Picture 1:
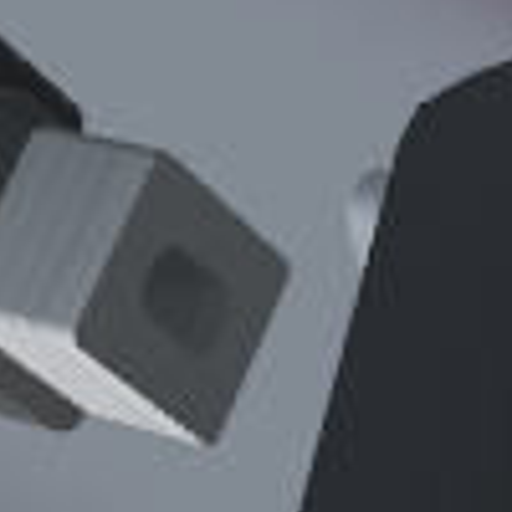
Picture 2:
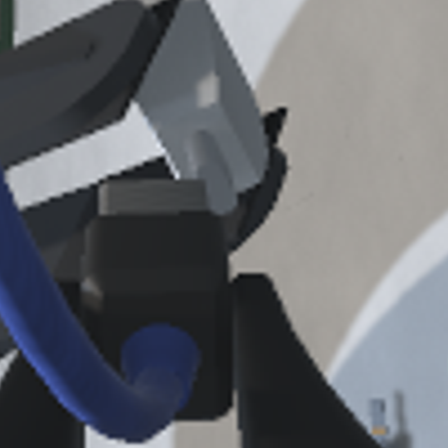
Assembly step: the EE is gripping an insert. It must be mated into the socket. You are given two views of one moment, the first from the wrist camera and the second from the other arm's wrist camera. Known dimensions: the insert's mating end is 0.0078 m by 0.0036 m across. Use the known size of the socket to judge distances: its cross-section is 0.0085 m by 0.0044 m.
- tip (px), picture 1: (371, 227)
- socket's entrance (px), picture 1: (188, 301)
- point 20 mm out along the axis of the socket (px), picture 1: (486, 374)
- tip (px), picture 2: (215, 189)
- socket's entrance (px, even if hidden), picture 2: (155, 241)
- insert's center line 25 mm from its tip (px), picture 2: (192, 95)
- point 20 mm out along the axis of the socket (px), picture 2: (153, 165)
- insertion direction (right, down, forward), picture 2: [0.00, 0.28, -0.96]
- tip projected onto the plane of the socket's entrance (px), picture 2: (219, 220)
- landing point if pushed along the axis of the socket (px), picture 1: (260, 203)

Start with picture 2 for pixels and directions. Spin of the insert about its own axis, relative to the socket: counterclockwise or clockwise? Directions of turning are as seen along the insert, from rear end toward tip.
clockwise

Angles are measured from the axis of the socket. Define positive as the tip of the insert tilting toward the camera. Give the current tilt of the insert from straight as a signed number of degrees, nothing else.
-4

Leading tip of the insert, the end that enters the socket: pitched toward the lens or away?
Away

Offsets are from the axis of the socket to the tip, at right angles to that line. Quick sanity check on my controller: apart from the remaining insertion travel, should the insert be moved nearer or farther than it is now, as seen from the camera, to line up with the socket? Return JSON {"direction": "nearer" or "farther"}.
{"direction": "farther"}

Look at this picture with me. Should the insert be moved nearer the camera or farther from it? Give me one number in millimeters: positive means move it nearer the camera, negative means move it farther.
-2.1 mm

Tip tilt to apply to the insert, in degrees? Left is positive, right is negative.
+4°

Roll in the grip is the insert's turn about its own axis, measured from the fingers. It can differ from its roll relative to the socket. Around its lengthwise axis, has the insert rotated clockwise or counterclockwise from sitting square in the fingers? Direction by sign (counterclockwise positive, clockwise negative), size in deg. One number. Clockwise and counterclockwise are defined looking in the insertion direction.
15

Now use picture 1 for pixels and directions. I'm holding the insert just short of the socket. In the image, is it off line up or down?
up
